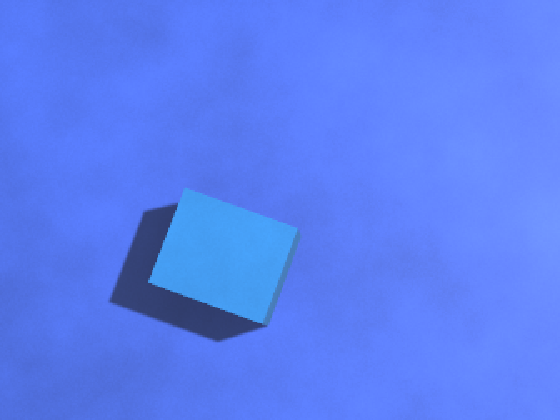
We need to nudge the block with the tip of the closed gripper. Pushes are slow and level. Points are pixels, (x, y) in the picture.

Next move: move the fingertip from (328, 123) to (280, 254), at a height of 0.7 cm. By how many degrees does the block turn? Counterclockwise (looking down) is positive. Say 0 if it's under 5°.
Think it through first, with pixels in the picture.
In the picture, it goes mostly down.
The center of mass is at (227, 258).
The push's line passes right of the center of mass.
Pushing down, right of the center of mass, turns it clockwise.
Answer: -22
